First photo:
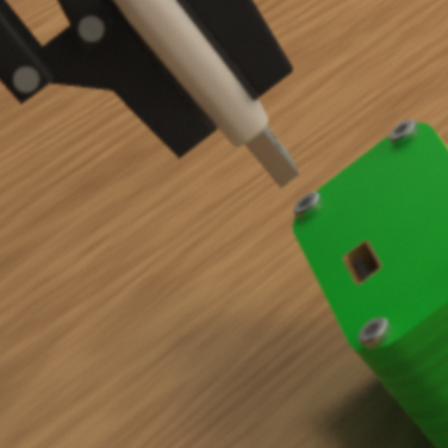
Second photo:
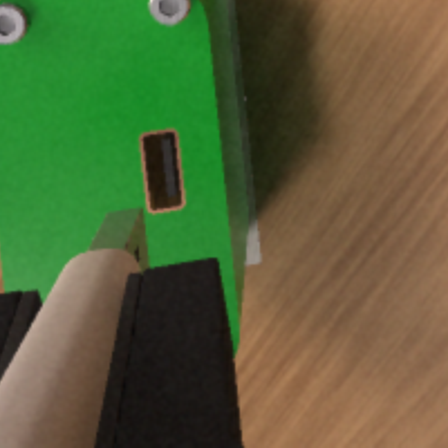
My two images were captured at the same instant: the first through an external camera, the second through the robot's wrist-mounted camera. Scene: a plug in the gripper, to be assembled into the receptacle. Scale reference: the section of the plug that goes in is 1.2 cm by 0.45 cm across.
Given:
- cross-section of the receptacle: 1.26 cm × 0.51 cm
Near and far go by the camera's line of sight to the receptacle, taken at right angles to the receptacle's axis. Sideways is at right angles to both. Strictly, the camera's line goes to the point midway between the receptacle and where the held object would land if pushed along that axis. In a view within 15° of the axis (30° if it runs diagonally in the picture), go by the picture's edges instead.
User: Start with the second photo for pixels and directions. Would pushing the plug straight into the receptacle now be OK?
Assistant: Yes. It's lined up and straight, so slide it straight in.
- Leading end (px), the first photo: [284, 169]
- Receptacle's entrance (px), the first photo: [362, 262]
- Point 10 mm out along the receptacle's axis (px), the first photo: [332, 226]
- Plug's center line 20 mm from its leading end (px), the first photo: [221, 93]
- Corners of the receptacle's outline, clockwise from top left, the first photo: [344, 257], [365, 241], [380, 267], [358, 283]
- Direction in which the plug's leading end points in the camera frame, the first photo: [0.55, 0.67, 0.50]
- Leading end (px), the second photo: [130, 254]
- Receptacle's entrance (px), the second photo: [162, 171]
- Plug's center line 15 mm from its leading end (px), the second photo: [99, 332]
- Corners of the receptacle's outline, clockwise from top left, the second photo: [142, 135], [174, 131], [182, 205], [150, 210]
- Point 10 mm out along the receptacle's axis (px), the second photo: [151, 198]
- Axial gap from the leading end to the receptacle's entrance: 26 mm
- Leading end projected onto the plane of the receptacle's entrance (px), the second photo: [163, 169]
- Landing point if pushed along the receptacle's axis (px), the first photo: [361, 263]
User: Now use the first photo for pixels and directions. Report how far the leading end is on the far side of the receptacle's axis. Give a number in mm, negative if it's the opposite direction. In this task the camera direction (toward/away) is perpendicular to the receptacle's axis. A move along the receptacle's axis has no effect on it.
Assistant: 0
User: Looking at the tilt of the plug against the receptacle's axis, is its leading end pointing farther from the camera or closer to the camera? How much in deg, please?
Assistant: 0.0°
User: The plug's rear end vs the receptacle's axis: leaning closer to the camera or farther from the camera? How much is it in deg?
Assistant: 0.0°
